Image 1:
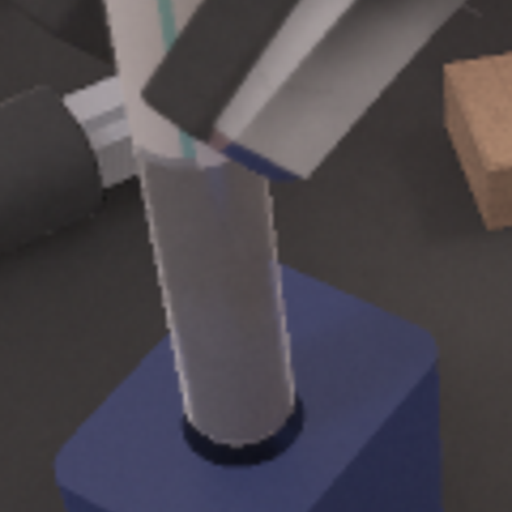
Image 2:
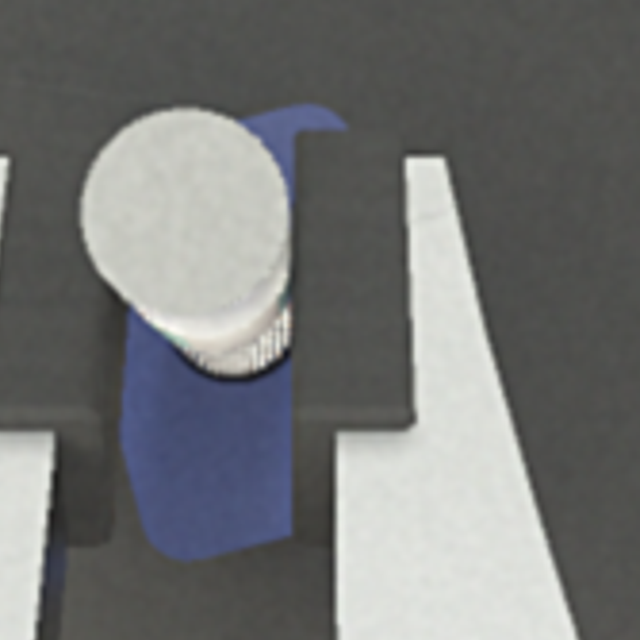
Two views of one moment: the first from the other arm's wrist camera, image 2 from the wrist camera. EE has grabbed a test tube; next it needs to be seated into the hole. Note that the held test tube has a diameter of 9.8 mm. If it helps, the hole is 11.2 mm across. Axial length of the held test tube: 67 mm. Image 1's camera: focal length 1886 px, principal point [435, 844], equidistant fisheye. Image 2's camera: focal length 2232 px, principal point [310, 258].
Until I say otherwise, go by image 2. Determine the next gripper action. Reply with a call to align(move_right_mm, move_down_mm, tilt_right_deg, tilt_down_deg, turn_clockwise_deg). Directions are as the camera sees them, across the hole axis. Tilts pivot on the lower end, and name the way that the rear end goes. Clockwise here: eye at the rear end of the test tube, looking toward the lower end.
align(0.0, 0.0, 0, 0, 0)
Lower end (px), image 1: [241, 407]
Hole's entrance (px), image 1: [243, 419]
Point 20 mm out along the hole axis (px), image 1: [217, 264]
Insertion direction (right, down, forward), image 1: [0.02, 0.45, 0.89]
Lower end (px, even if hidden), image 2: [233, 311]
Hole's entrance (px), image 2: [234, 312]
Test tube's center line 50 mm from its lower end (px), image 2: [202, 247]
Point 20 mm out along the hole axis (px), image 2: [225, 292]
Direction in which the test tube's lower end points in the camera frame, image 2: [0.00, 0.09, 1.00]
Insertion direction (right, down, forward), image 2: [0.00, 0.09, 1.00]
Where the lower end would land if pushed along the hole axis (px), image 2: [234, 312]
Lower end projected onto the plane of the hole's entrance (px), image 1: [243, 419]
